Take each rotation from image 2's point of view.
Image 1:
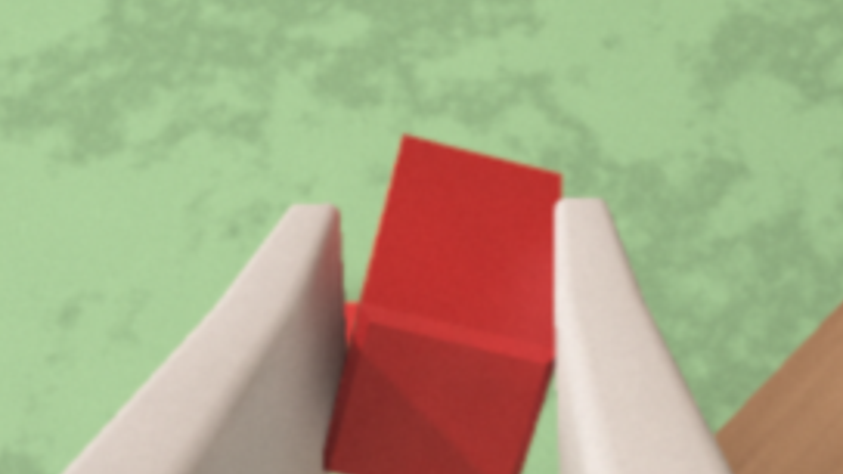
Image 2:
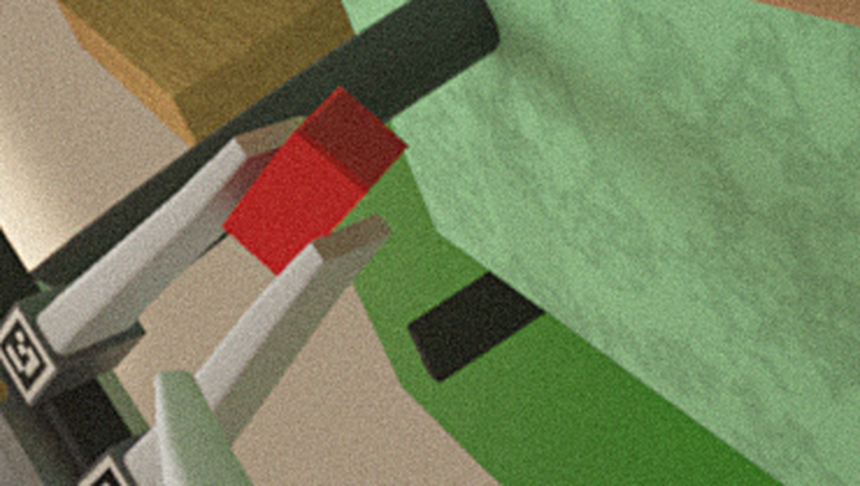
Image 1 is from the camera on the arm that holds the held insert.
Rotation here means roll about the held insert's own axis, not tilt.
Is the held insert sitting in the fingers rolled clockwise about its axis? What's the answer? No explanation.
No

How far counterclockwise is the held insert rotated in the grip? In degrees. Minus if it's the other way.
17
